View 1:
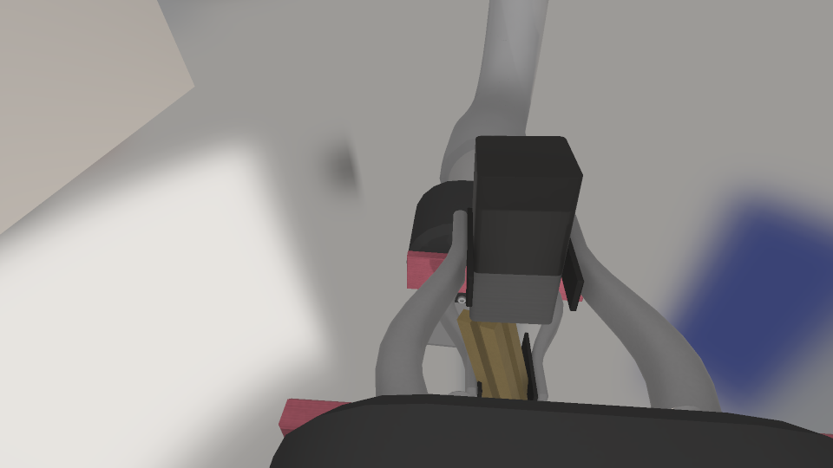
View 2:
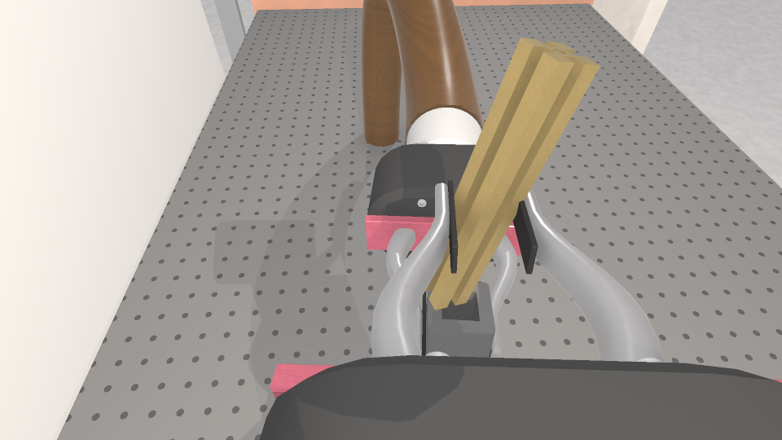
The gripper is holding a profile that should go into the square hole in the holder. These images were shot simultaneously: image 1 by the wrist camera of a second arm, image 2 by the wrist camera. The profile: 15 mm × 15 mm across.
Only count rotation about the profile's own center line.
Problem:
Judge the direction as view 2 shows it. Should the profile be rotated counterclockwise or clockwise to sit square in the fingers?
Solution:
Clockwise
